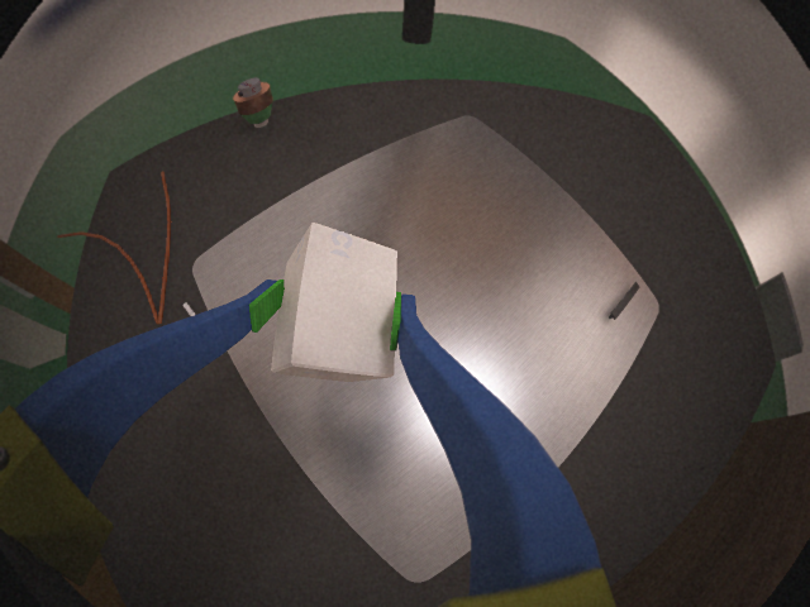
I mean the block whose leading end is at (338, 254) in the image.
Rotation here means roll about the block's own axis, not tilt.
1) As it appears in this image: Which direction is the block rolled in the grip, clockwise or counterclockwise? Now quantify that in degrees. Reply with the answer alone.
31° clockwise
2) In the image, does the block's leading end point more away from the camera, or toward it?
away
